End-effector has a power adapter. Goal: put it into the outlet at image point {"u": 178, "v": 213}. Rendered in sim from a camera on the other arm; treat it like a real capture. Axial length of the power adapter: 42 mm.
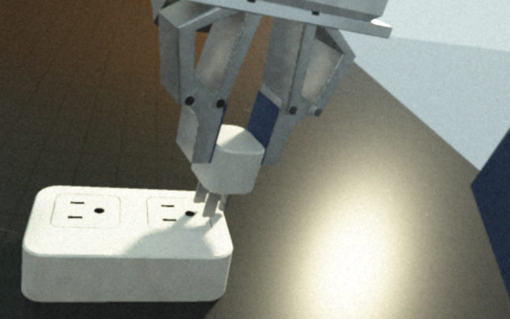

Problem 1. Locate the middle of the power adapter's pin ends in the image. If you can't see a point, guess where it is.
(211, 209)

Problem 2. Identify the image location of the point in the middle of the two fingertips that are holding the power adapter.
(227, 153)

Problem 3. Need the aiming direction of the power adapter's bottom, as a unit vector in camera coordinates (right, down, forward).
[-0.26, 0.91, 0.32]

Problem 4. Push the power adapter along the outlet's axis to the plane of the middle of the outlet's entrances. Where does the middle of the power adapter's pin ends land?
(211, 213)

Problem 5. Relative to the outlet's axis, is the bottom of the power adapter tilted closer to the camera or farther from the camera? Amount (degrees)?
1.0° closer

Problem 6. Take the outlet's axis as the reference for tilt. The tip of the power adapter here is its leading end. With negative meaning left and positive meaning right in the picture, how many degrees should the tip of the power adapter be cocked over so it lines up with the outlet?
6.5°

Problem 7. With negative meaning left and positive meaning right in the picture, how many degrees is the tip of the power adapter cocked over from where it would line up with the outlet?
-6.5°

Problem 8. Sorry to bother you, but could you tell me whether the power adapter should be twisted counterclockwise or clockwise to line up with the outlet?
Clockwise

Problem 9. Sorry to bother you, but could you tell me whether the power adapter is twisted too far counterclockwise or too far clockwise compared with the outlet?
Counterclockwise

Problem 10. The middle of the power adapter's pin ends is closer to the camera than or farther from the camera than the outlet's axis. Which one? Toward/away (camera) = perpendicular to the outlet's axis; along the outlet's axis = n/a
Farther
